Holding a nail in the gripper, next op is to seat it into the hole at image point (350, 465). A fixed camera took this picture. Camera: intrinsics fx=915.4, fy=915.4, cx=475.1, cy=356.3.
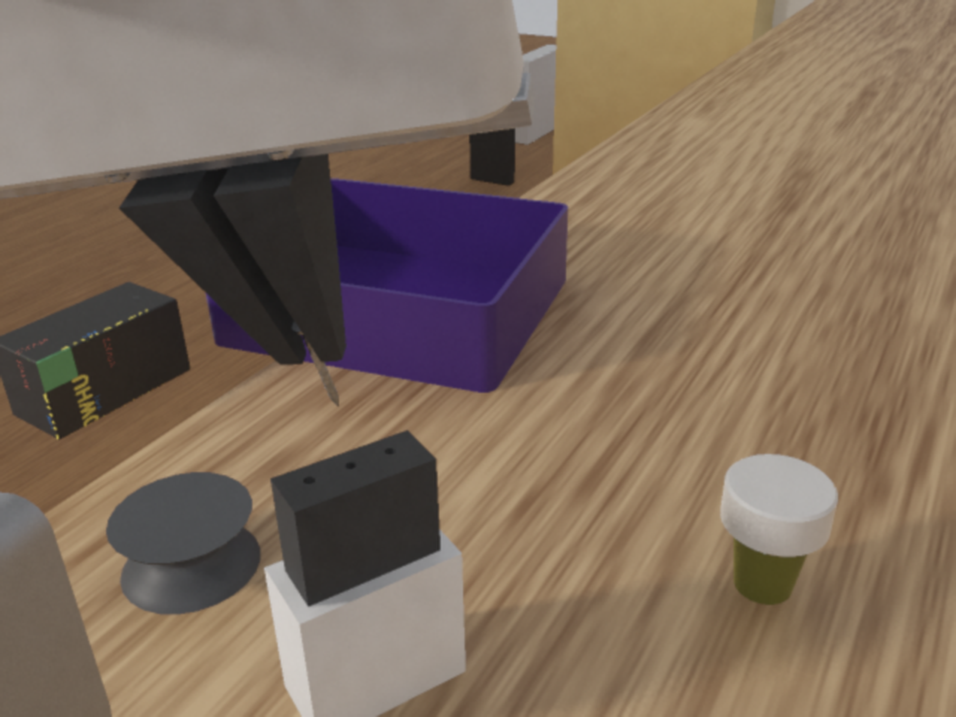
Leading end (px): (338,406)
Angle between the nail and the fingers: 0 degrees
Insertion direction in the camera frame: [0.02, 0.87, 0.50]
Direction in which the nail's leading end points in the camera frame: [0.21, 0.73, 0.66]
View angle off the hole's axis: 54 degrees
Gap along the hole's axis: 22.8 mm
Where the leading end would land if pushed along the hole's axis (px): (346,477)
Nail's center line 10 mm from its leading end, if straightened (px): (334,372)
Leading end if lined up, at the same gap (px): (343,394)
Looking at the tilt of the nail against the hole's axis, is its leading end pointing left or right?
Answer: Right
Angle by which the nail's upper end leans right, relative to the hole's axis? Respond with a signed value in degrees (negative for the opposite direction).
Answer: -13
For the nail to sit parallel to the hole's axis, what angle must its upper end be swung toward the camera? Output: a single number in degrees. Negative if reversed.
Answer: -10
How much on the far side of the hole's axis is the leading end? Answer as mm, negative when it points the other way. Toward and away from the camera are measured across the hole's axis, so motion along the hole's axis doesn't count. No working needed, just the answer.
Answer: -5.4
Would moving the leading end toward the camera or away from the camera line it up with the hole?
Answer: Away
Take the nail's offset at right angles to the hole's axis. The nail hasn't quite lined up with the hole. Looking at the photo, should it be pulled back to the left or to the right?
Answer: It should be pulled back to the right.
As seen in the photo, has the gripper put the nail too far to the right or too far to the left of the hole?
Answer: It has put it too far to the left.
